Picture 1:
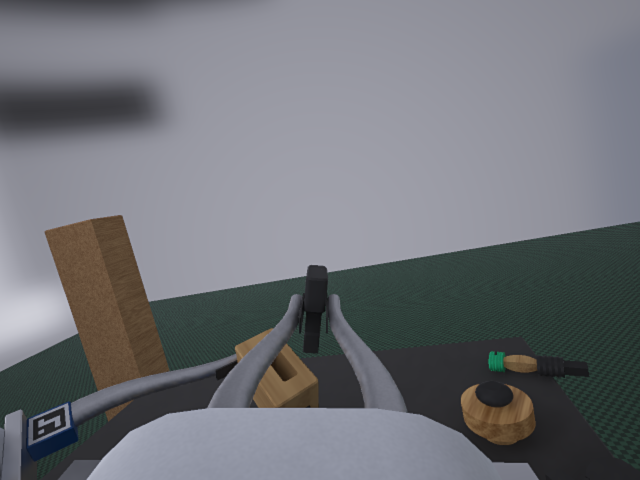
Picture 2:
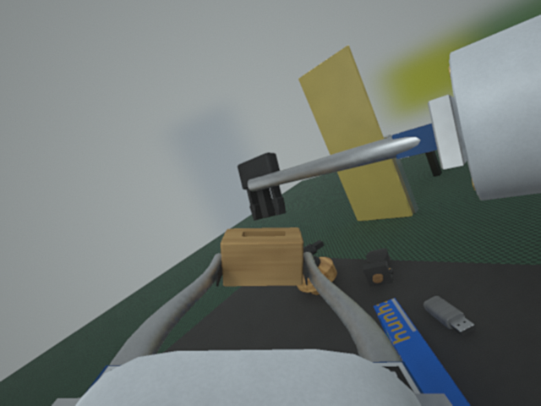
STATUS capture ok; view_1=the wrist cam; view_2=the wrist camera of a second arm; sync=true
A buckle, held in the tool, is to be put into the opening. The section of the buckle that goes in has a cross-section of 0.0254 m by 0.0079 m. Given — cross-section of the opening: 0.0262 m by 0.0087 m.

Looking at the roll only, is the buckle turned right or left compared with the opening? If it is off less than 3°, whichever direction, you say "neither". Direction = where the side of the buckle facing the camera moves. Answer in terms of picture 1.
Left

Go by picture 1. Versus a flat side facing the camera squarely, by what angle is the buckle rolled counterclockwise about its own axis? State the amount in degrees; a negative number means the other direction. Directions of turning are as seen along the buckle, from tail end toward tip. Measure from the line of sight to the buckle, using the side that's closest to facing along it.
1

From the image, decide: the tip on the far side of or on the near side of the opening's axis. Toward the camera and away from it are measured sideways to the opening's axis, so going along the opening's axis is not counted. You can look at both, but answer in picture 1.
Far side

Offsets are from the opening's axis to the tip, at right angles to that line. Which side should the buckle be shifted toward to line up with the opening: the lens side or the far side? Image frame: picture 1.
the lens side

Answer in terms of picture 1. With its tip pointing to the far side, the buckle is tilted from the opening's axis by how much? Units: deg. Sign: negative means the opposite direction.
-20

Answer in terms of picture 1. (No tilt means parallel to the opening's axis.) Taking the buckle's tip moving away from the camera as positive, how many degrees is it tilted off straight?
-20°

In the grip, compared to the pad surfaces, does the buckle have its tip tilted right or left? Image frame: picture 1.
Left

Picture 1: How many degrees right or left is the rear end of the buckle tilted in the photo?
8° right.

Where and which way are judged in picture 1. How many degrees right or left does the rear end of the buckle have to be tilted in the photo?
8° left.

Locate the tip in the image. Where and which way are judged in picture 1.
(311, 342)

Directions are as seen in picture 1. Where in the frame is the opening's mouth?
(278, 361)

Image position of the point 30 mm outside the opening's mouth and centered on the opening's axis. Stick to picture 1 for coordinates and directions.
(273, 317)

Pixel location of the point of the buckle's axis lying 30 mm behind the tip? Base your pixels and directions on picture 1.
(315, 289)

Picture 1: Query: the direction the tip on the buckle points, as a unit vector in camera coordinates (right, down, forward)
[-0.09, 0.98, 0.15]

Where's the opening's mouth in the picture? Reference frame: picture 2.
(263, 233)

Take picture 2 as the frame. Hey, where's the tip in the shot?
(269, 217)

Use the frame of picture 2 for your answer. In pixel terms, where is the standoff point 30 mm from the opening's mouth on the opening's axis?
(262, 184)

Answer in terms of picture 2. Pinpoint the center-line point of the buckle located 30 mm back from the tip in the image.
(259, 173)

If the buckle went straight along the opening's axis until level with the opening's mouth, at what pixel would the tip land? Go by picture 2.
(269, 223)

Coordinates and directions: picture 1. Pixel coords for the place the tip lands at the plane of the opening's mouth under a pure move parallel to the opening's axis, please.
(311, 348)

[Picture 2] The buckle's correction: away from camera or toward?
Toward the camera.

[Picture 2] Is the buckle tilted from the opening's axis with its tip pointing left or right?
Right

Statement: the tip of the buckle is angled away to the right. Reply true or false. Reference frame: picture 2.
true

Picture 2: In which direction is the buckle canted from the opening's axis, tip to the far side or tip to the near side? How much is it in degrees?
Near side, 17°

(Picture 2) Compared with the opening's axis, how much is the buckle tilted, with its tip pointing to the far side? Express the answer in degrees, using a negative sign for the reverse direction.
-17
